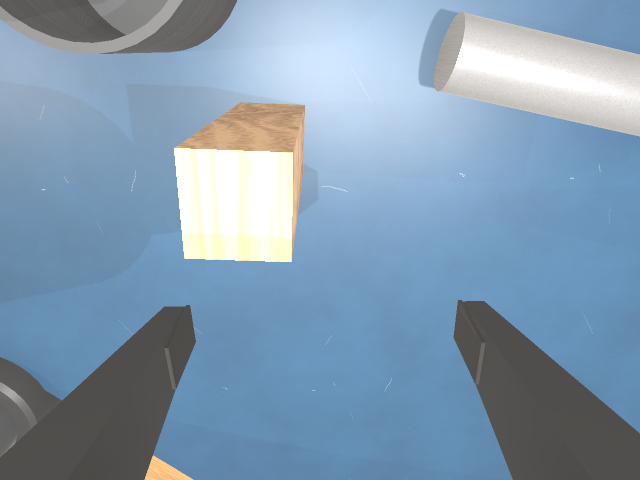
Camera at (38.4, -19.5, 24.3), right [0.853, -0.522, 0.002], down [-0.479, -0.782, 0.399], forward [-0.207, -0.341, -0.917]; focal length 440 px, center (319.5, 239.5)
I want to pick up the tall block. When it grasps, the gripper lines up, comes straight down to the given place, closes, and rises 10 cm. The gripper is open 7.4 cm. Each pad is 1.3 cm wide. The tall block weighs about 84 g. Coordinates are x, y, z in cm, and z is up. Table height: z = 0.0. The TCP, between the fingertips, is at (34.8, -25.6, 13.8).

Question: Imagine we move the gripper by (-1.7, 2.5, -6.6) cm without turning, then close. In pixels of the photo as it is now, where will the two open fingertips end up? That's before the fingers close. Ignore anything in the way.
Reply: (163, 205) and (344, 202)

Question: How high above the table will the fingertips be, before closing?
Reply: 7.2 cm

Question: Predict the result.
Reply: It's held firmly, and lifts cleanly.

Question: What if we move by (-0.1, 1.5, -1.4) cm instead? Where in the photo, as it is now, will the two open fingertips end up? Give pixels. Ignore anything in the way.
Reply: (171, 263) and (418, 259)

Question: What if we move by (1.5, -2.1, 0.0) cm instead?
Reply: (278, 352) and (532, 347)

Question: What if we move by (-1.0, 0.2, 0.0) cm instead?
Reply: (160, 332) and (420, 328)

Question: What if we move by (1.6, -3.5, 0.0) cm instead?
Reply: (308, 383) and (553, 379)

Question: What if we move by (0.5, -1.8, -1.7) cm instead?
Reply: (253, 326) and (478, 322)

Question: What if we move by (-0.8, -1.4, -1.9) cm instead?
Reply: (216, 332) and (436, 328)

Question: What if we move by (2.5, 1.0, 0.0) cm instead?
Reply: (245, 254) and (526, 249)

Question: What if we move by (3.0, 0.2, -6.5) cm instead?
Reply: (292, 193) and (476, 190)
